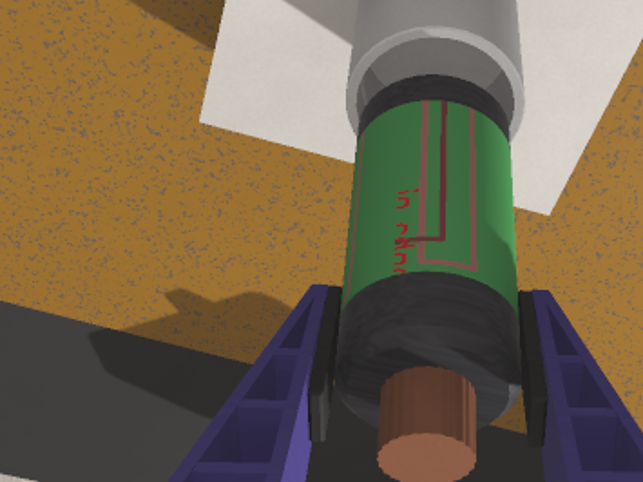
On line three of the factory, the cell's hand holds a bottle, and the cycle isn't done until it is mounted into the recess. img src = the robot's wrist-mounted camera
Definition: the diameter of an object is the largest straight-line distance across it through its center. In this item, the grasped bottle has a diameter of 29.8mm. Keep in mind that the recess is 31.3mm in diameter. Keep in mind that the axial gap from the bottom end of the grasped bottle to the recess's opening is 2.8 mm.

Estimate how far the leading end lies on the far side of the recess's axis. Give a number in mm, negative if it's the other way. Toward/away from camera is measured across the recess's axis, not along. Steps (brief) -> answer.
Leading end at (433, 128), recess at (435, 106)
Gap along the axis ≈ 2.8 mm
Pushed straight in, it lands at (434, 119)
Its miss has a component of 13.3 px further from the camera
Scale that way ≈ 4.18 px/mm
Offset = 13.3 / 4.18 = 3.2 mm
=> 3.2
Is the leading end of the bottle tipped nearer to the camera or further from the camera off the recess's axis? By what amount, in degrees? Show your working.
If it were straight, the bottle would be seen about 35° from end-on
It's seen about 41° from end-on
Its rear end leans 41 - 35 = 6° further from the camera, so its leading end points nearer to the camera
=> nearer, 6°
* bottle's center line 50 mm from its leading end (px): (429, 326)
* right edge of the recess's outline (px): (514, 108)
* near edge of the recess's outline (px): (436, 37)
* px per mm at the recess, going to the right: 5.1
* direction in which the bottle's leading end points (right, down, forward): [0.01, -0.74, 0.67]
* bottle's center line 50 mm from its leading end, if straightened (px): (429, 307)
